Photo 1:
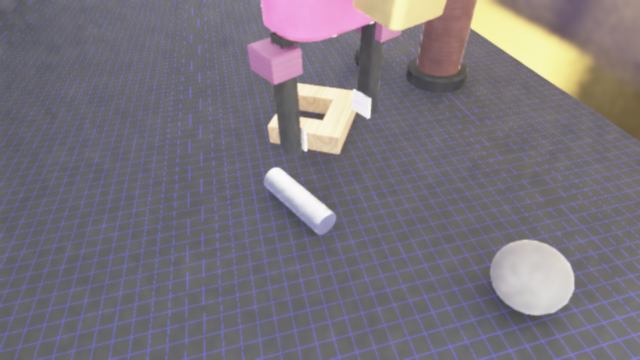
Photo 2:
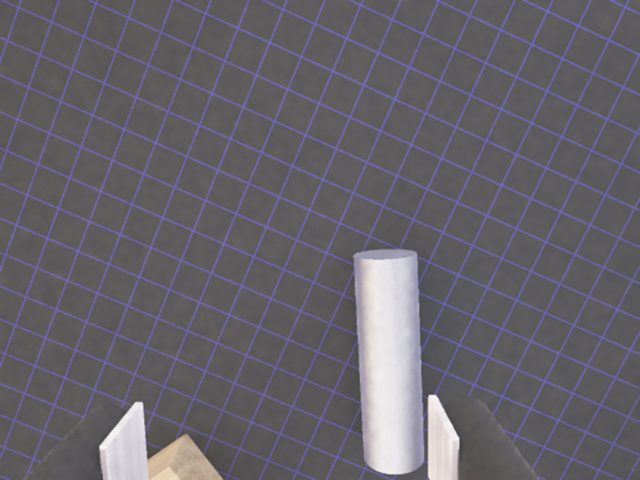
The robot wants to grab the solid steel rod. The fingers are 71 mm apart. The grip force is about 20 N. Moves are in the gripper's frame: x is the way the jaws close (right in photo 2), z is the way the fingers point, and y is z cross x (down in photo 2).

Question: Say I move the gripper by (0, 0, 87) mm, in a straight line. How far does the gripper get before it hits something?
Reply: About 63 mm

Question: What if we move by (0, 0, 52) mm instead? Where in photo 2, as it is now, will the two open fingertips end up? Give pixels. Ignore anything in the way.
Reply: (197, 363) and (396, 358)

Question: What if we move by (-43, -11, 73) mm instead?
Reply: (100, 319) and (278, 315)
